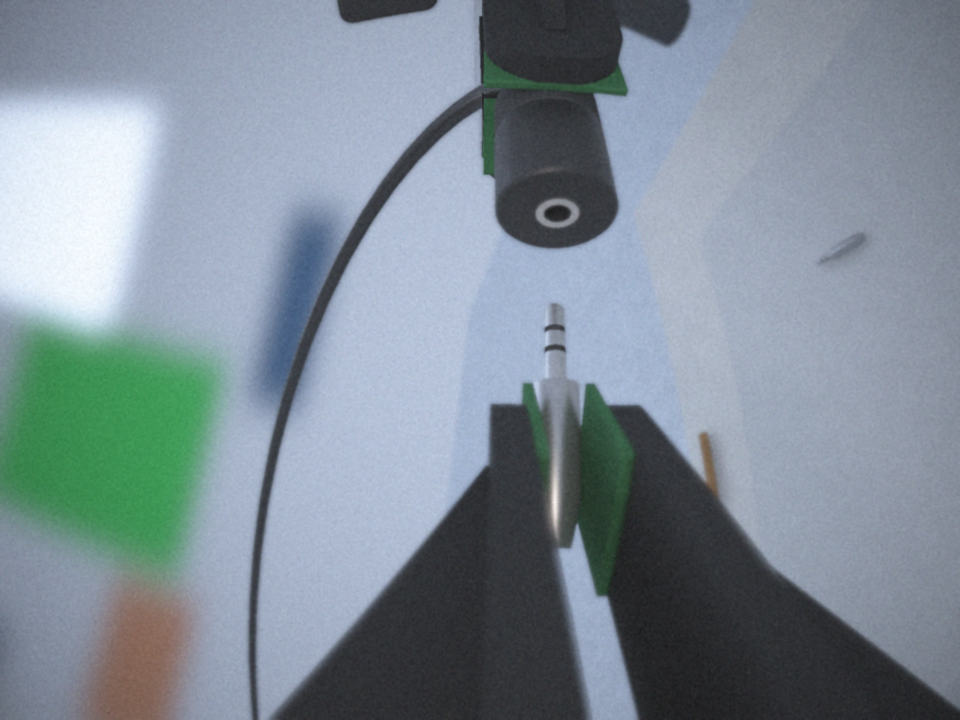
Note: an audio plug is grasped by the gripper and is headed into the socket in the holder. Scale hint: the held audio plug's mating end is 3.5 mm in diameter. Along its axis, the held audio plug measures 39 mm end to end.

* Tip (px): (554, 306)
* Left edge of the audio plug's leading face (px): (546, 306)
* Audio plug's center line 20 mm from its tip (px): (555, 423)
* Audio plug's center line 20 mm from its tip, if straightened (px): (560, 423)
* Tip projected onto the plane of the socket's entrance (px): (553, 289)
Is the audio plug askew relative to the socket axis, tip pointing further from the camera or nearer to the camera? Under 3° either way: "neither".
neither
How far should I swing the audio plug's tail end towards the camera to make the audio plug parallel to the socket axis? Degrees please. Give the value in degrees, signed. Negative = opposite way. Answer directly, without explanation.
1
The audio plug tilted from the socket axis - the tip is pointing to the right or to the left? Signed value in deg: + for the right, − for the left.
2
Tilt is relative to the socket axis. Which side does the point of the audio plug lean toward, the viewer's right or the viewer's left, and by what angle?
The viewer's right, 2°
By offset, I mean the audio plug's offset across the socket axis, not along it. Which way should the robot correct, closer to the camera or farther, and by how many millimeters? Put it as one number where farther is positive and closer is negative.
-19.5 mm
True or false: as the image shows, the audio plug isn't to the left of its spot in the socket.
False
